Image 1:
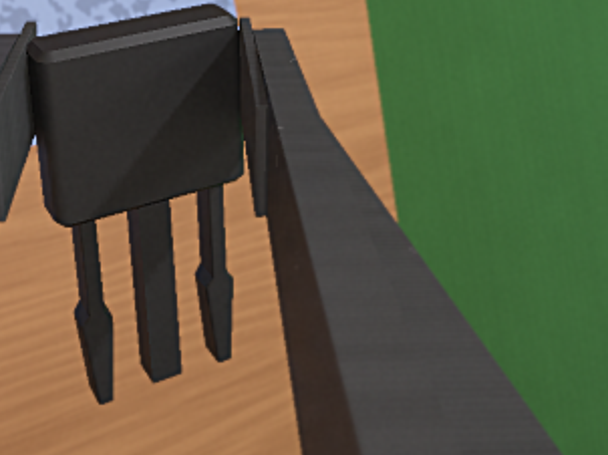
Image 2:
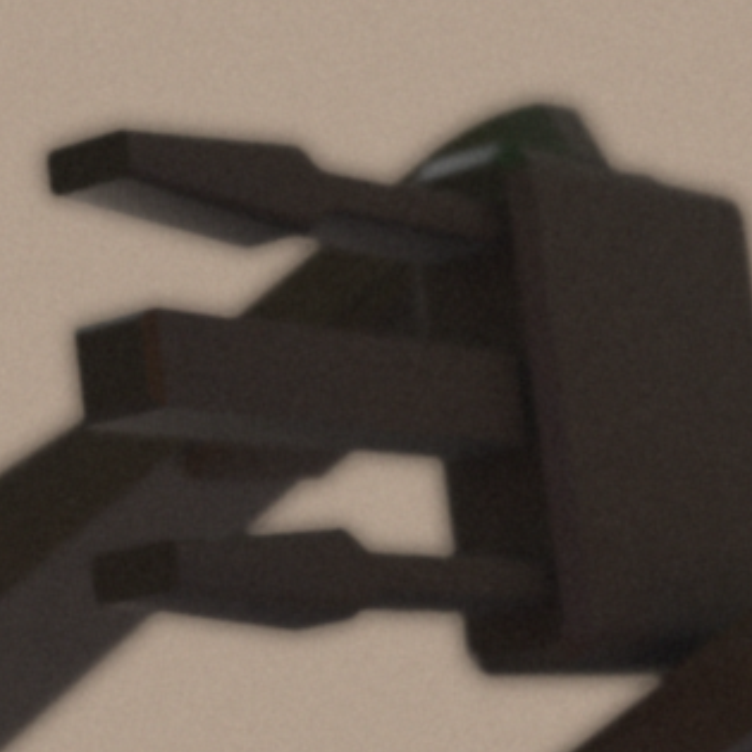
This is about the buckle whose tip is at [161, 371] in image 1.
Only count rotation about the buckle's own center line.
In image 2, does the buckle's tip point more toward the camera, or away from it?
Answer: toward

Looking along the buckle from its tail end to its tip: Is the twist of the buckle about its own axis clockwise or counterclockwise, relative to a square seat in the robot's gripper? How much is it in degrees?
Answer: counterclockwise, 24°

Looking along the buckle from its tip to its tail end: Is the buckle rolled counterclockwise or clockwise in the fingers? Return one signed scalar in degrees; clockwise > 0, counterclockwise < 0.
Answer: 24
